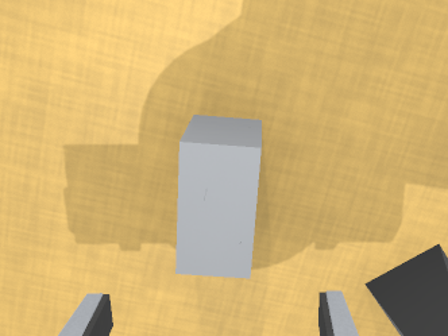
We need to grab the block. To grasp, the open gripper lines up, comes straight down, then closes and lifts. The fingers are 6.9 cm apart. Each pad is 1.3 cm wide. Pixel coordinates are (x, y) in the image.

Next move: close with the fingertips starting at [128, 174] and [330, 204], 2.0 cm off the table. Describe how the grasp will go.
It's held firmly, and lifts cleanly.
